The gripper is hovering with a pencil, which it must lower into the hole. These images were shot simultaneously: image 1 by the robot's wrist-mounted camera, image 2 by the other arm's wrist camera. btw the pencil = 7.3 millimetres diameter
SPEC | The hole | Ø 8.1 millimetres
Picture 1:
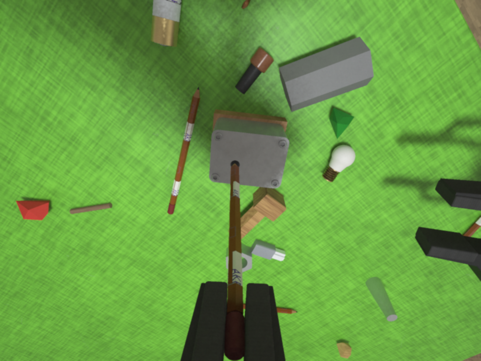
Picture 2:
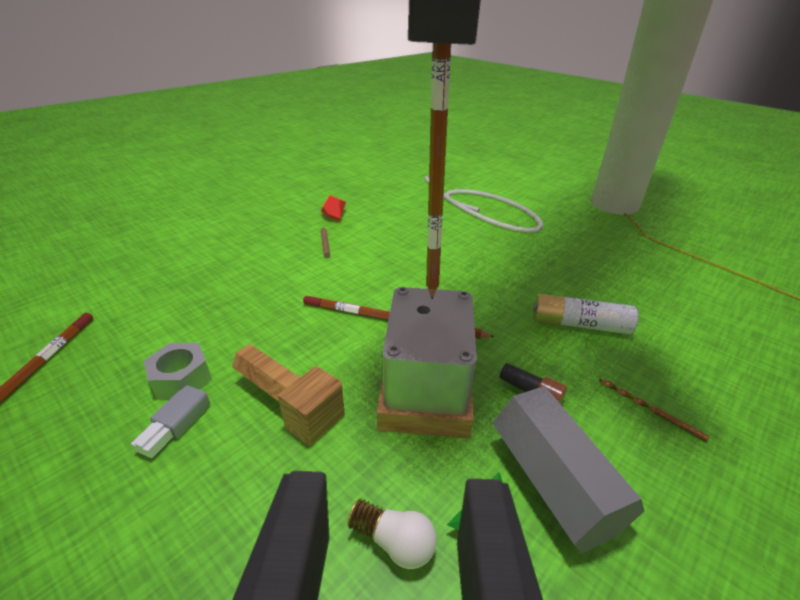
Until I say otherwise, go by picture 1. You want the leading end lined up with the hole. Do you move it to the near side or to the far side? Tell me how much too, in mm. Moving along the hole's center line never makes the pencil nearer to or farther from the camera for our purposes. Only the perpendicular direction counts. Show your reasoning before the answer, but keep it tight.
Picture 1: leading end at (234, 163), hole at (235, 164)
Picture 2: leading end at (432, 299), hole at (423, 309)
Let g be the gap along the axis, d the offset away from picture 1's camera, and s the offset to the right in picture 1
s ≈ -0.4 mm
In picture 1 it looks -0.8 mm out along the axis: 0.42 g + 0.91 d = -0.8
In picture 2 it looks 6.4 mm out along the axis: 0.79 g - 0.01 d - 0.61 s = 6.4
Solving: g = 7.7 mm, d = -4.4 mm
Final answer: 4.4 mm to the far side
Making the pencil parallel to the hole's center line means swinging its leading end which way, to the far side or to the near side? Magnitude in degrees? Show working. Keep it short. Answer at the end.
If it were straight, the pencil would be seen about 24° from end-on
It's seen about 26° from end-on
Its rear end leans 26 - 24 = 2° to the far side, so its leading end points to the near side
Final answer: 2° to the far side
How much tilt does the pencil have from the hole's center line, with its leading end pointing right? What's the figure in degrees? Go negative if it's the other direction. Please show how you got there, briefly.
Leading end at (234, 163)
50 mm back along its center line: (234, 197)
If it were straight, that would be at (232, 195)
The difference has a component of 2.6 px right
At about 1.53 px/mm, that's 2.6 / 1.53 = 1.7 mm
Its rear end leans asin(1.7 / 50) = 2° that way, so its leading end points left
Final answer: -2
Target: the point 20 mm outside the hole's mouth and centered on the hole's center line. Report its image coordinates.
(234, 175)
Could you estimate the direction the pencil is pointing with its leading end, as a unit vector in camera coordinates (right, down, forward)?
[-0.03, -0.49, 0.87]
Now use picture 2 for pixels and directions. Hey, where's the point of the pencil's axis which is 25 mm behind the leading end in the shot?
(433, 262)
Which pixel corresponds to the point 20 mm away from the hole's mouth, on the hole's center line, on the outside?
(425, 281)
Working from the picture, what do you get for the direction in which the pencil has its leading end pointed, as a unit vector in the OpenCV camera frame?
[0.00, 0.77, 0.64]
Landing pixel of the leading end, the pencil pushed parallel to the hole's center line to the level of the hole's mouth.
(431, 309)
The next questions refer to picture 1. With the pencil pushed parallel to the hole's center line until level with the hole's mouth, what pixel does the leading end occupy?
(235, 159)
